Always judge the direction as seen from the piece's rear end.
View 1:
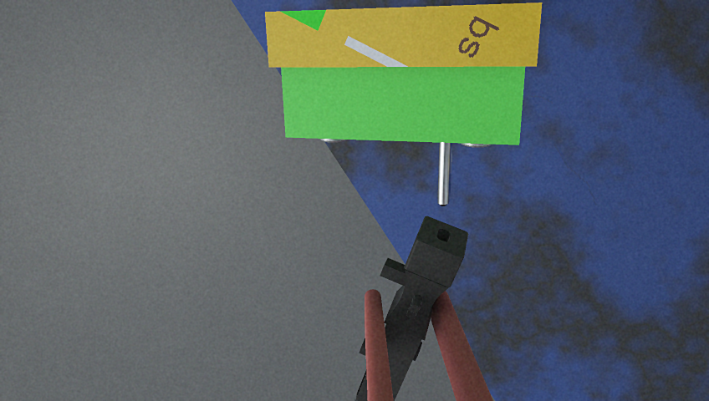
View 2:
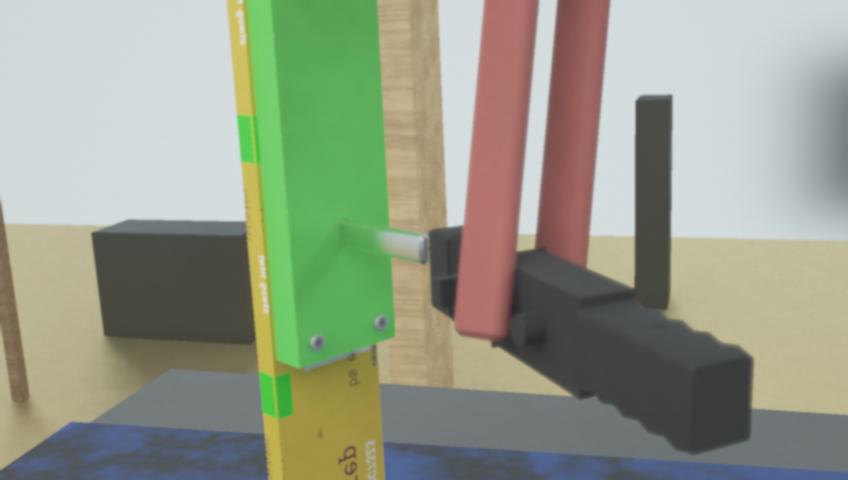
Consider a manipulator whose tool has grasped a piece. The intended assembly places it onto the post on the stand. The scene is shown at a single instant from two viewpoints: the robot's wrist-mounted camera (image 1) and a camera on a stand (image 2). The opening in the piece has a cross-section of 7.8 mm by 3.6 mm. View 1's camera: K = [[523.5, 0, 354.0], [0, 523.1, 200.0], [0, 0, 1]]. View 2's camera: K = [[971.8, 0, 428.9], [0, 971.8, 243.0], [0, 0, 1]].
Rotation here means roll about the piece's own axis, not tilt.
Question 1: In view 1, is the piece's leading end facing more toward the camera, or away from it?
toward

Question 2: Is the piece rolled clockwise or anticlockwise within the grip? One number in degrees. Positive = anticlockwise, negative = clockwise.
16

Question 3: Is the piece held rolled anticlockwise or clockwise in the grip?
anticlockwise
